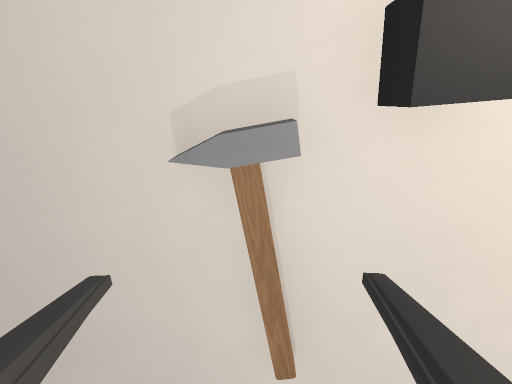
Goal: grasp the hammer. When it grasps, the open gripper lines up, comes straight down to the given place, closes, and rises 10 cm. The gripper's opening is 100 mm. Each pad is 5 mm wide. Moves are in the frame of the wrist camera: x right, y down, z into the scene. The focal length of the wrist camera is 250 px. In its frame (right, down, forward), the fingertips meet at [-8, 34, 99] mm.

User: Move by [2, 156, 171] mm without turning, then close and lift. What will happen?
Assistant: It swings in the fingers, since they grip too far from its center of mass.
